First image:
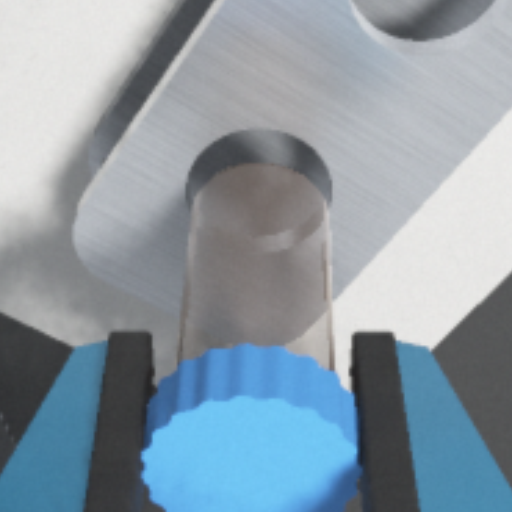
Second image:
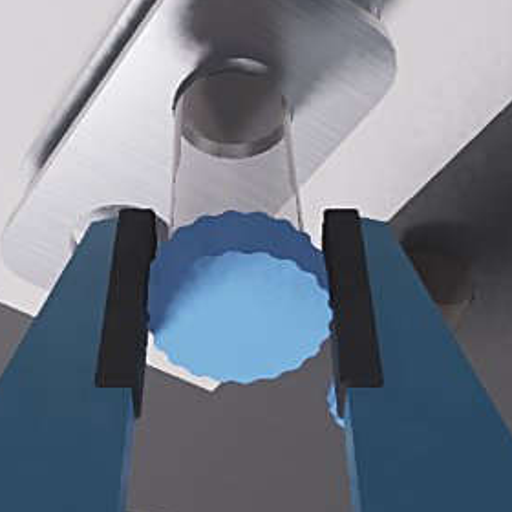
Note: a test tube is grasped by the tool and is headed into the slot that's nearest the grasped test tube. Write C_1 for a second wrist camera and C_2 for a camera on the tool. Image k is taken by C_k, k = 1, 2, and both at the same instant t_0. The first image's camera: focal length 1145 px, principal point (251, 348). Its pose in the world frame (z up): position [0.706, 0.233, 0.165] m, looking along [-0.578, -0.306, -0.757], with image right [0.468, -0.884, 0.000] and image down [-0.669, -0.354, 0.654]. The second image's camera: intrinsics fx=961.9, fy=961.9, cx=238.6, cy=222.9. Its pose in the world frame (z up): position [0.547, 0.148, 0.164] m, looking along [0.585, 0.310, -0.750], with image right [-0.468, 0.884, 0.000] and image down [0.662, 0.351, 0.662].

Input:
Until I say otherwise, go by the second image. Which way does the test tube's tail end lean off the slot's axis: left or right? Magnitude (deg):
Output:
right, 1.5°
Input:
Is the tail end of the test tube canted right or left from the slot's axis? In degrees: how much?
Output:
right, 1.5°
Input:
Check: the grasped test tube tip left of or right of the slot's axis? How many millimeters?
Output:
left, 0.2 mm
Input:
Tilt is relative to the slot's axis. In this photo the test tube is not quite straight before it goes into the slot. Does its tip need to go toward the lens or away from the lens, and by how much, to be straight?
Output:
Toward the lens, 1.7°
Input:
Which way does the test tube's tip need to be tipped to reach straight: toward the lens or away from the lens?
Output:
Toward the lens, by 1.7°.
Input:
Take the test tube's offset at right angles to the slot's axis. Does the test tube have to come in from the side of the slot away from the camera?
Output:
No
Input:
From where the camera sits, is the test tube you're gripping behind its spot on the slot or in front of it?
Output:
In front
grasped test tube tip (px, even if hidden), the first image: (260, 216)
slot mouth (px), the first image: (258, 193)
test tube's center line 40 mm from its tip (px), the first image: (252, 428)
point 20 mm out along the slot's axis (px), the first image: (259, 280)
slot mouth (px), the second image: (233, 110)
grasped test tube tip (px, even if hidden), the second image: (232, 116)
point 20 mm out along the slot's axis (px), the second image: (232, 185)
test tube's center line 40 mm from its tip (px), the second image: (238, 284)
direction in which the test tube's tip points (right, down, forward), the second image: [-0.03, -0.64, 0.77]
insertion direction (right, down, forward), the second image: [0.00, -0.66, 0.75]
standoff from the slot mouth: 3.7 mm
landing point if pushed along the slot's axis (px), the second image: (232, 103)
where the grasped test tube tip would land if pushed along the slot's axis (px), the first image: (260, 201)
